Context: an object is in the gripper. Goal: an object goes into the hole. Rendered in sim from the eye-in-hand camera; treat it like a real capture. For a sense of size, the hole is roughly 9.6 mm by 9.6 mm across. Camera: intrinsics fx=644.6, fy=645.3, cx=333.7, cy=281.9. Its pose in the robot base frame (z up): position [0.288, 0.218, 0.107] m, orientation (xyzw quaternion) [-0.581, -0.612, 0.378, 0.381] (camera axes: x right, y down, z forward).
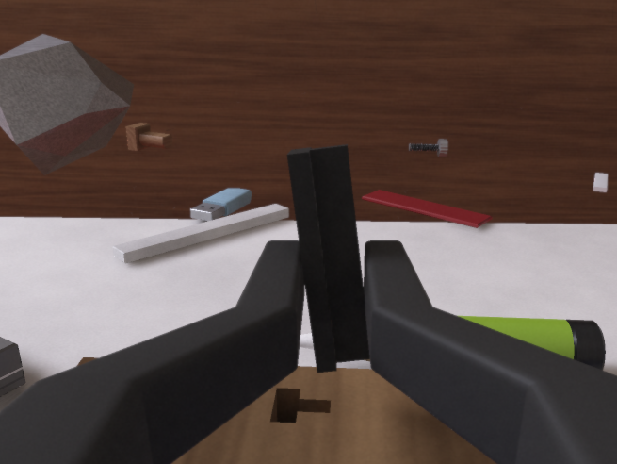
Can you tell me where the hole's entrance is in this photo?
(301, 405)
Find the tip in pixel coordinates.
(344, 359)
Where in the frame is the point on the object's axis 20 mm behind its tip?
(329, 235)
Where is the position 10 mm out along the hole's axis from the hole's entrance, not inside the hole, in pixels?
(302, 354)
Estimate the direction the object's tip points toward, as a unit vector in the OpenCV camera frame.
[0.12, 0.95, 0.28]
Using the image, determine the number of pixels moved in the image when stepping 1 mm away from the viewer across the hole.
3.6
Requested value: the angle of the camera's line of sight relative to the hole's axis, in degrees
54 deg
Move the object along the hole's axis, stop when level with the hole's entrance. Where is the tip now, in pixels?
(342, 415)
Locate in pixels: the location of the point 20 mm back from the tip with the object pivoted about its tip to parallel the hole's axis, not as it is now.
(349, 240)
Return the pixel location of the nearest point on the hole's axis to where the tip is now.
(302, 349)
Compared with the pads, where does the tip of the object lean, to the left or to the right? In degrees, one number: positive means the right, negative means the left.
+7
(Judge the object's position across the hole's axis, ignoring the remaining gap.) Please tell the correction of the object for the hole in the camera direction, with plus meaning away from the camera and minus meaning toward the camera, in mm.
+3 mm
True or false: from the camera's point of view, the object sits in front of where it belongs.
True
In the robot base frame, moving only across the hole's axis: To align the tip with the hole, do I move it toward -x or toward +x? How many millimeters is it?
-x, 2 mm
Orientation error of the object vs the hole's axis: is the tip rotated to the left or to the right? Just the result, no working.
Right
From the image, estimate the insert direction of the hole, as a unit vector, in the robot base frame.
[0.00, 0.00, -1.00]
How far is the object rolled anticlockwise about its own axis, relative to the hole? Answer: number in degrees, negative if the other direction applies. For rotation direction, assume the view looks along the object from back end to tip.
+2
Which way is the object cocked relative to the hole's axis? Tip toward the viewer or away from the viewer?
Toward
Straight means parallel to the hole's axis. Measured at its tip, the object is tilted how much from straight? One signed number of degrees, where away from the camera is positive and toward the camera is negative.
-9°
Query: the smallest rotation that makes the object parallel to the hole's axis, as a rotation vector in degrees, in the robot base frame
[-9, 9, 0]
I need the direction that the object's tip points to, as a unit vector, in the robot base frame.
[0.15, 0.15, -0.98]
